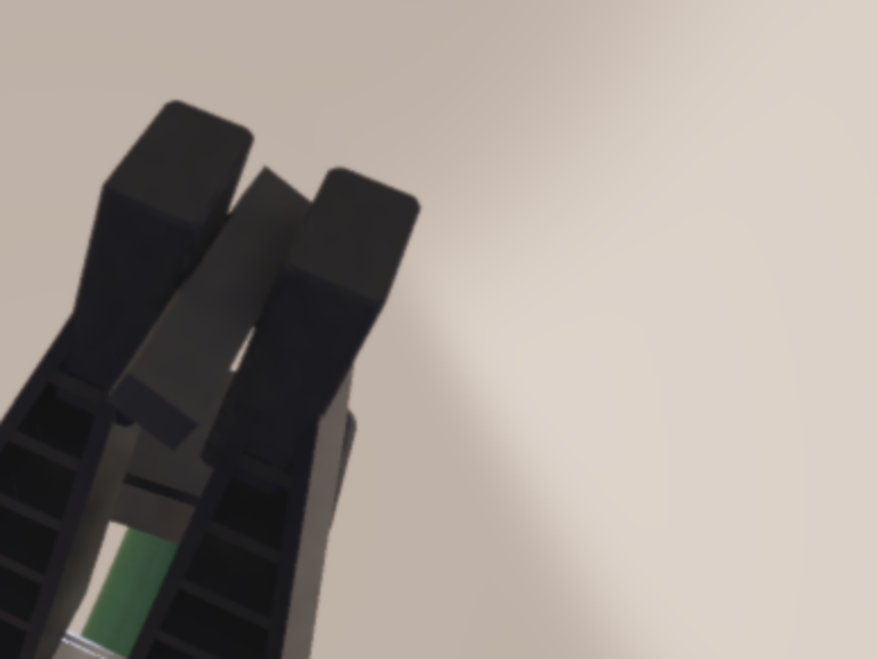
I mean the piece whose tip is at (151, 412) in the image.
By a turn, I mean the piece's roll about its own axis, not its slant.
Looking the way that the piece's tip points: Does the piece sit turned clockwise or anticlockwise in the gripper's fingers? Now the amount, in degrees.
anticlockwise, 16.5°

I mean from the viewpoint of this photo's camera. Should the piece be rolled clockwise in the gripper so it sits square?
no

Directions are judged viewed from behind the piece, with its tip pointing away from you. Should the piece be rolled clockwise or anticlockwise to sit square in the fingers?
clockwise

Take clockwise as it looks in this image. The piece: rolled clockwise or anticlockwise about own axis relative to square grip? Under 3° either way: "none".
clockwise
